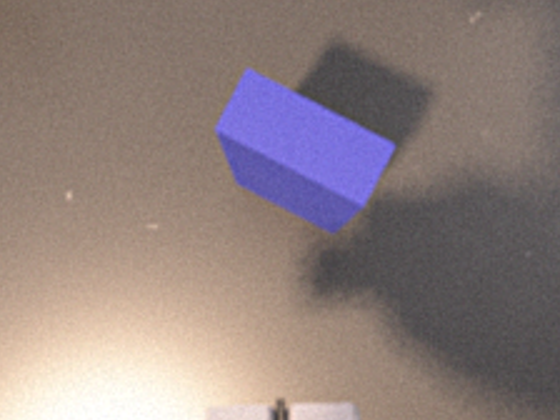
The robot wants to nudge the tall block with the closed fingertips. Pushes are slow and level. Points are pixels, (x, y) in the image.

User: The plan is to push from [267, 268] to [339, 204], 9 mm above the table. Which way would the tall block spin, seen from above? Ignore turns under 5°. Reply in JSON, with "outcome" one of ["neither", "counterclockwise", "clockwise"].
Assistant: {"outcome": "counterclockwise"}
